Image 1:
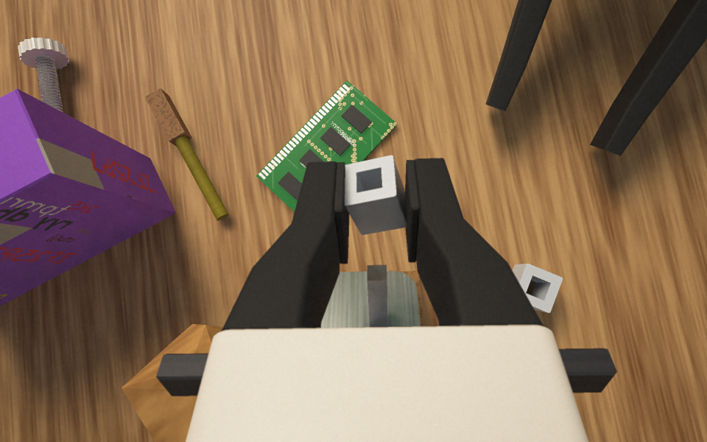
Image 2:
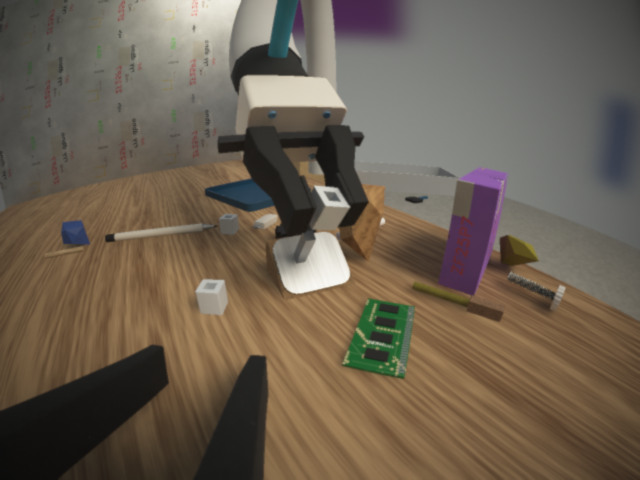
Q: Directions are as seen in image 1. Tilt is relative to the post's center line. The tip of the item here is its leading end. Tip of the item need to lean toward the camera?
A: Yes
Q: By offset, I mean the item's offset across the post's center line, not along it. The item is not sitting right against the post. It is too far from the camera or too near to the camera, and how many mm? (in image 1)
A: Too far from the camera, by 4.9 mm.
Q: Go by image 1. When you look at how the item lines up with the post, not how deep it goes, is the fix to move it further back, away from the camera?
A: No
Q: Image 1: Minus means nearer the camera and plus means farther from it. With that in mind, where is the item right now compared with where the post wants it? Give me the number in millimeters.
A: +4.9 mm
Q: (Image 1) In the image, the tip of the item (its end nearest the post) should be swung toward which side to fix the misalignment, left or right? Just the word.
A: left
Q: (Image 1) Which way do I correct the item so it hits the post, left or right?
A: left
